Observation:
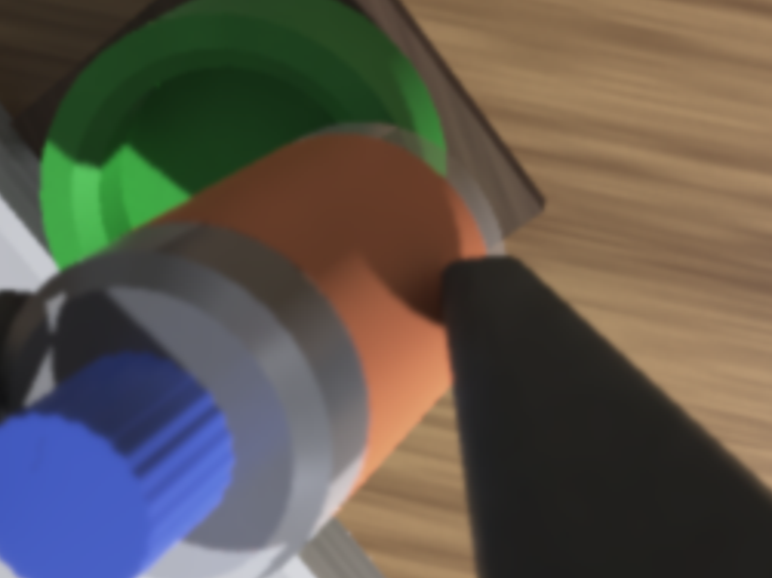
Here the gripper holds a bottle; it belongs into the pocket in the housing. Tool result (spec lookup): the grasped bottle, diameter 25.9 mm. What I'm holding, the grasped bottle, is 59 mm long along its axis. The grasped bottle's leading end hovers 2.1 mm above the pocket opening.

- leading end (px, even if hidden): (379, 256)
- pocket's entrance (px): (228, 213)
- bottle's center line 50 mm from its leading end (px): (128, 455)
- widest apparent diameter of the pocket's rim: 287 px
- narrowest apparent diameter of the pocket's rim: 262 px
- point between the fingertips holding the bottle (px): (245, 308)
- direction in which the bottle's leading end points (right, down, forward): [0.33, -0.39, 0.86]
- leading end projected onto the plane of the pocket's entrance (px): (383, 249)
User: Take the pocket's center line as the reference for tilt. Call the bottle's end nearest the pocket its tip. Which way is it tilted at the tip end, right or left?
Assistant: right
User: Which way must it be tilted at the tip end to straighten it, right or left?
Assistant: left
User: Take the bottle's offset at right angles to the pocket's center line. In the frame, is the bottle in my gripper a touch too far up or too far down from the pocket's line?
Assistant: down
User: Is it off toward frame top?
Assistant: No
